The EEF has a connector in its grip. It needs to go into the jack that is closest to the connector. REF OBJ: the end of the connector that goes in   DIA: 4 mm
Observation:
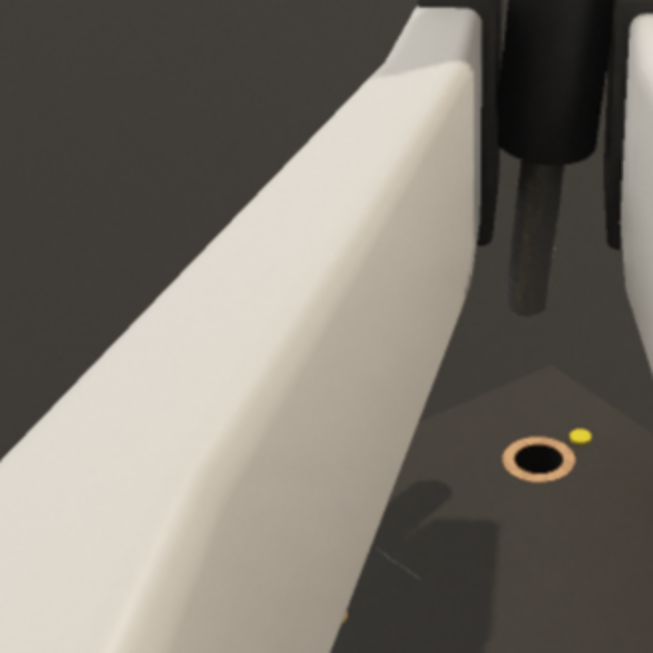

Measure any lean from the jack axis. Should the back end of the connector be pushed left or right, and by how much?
Left, 5°
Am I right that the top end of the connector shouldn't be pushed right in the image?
Yes
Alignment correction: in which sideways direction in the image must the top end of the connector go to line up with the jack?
Left
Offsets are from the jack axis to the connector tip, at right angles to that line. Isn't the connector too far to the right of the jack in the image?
No
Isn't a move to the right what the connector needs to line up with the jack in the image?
Yes
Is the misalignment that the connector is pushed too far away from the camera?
Yes
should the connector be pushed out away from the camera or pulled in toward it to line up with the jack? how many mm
pulled in toward the camera, 4 mm
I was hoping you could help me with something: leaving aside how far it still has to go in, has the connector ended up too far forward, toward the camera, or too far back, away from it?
back
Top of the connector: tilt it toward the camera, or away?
Away
